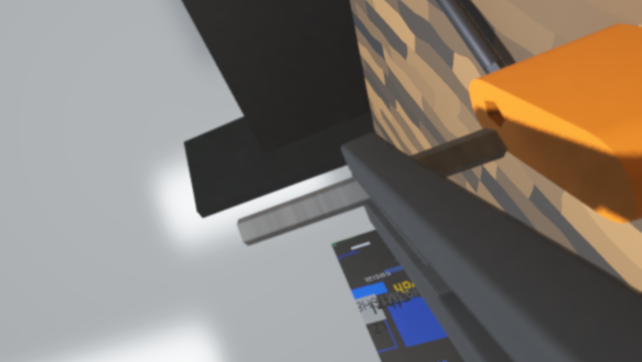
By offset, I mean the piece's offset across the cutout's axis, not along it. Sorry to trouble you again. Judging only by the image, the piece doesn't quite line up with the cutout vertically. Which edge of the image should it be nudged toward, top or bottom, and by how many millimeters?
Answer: Top, 8 mm
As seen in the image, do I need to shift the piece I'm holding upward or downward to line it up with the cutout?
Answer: upward
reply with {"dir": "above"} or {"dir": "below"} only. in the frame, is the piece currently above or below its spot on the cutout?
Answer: {"dir": "below"}
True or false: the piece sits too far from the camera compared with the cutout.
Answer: False
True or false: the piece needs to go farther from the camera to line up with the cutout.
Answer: True
